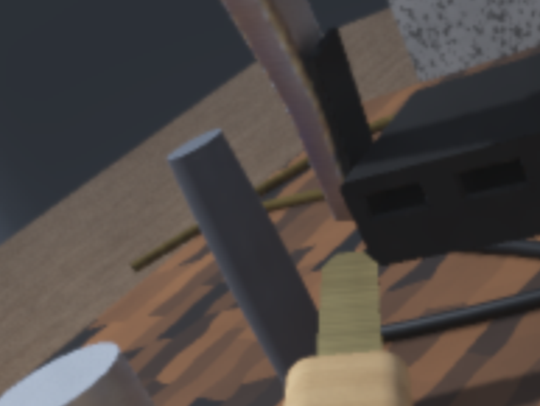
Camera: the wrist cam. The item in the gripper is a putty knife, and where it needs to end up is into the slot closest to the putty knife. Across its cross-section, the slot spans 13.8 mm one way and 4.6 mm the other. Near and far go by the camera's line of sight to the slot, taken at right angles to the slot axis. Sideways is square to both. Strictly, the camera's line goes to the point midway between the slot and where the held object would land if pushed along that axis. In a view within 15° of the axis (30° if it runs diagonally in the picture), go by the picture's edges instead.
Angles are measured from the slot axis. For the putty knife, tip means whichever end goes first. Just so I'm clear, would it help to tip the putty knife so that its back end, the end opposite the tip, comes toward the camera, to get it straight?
No

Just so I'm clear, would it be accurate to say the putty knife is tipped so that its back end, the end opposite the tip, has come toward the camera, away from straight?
Yes

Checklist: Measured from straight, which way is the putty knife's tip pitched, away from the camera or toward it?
The tip is pitched 26° away from the camera.

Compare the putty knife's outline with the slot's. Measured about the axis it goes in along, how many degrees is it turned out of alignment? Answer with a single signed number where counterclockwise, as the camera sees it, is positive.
-19 degrees

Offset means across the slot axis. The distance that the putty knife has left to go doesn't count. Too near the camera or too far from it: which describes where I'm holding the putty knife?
Too near the camera.

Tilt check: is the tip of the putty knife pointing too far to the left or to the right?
left
